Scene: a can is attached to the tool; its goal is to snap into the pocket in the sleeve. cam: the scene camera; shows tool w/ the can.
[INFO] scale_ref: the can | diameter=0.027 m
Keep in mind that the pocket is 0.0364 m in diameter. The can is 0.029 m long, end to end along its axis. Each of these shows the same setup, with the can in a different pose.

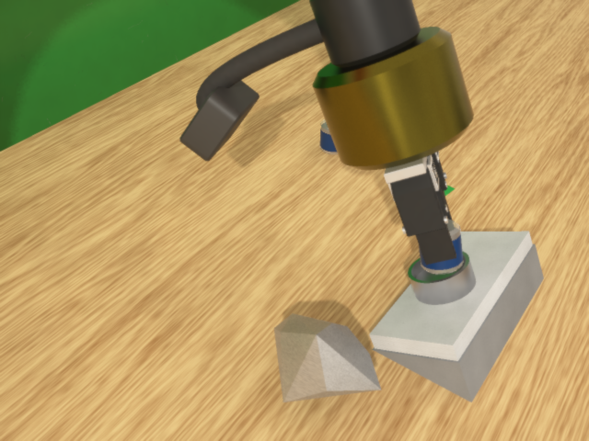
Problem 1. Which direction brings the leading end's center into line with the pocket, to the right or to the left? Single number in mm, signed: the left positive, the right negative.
3

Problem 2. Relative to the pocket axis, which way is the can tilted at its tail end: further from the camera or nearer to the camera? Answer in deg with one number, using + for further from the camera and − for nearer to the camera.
0

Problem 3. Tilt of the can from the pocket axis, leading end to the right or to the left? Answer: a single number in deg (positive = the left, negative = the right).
10
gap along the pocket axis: 2 mm

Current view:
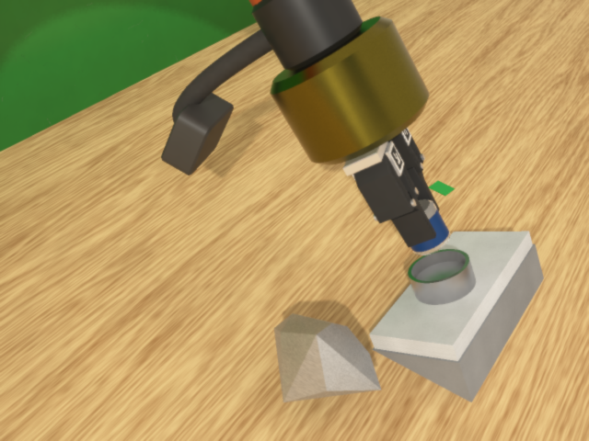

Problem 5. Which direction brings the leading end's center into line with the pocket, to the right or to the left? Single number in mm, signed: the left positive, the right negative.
1

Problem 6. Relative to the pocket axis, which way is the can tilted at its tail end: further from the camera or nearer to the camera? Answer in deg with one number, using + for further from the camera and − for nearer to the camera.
0

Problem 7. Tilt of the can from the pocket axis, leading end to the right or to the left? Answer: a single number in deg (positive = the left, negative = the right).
-10
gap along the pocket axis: 14 mm

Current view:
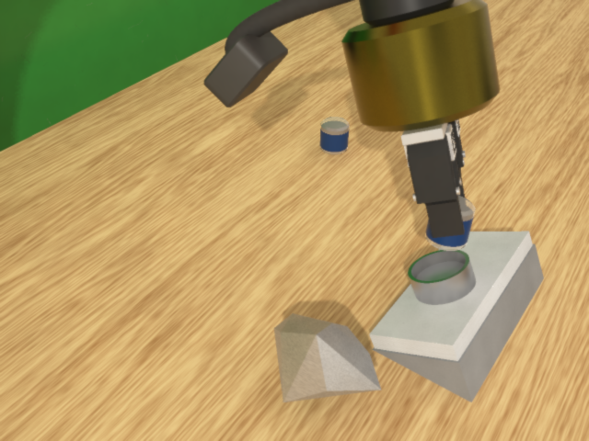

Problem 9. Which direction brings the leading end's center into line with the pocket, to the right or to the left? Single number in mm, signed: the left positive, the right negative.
9

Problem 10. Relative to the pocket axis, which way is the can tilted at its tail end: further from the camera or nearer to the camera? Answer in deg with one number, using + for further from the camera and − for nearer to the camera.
-7

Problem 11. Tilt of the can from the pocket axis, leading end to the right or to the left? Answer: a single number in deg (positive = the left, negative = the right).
25
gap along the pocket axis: 16 mm
